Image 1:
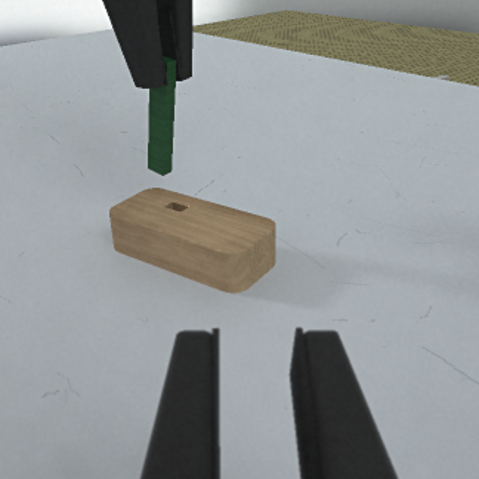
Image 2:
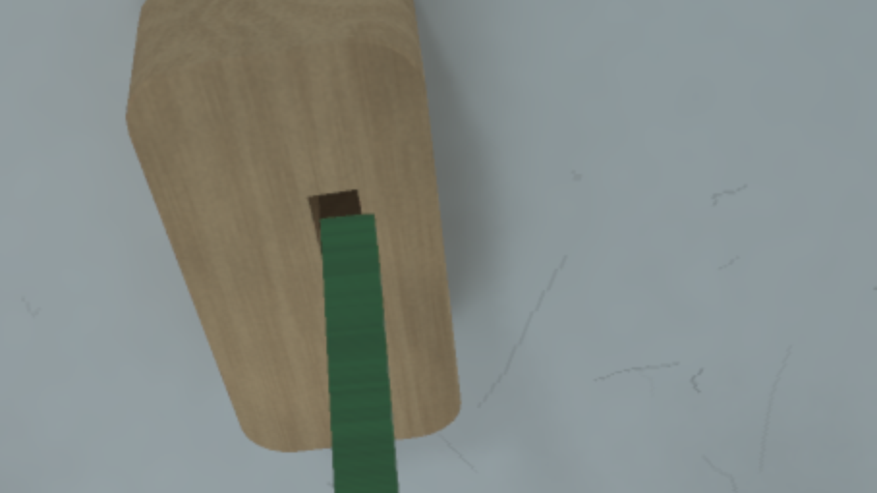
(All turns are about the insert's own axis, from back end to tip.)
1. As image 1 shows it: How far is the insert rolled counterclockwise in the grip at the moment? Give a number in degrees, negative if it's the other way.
7
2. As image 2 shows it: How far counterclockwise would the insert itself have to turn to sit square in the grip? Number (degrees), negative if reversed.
-7
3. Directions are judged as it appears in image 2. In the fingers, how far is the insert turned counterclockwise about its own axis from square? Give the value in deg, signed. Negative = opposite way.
7
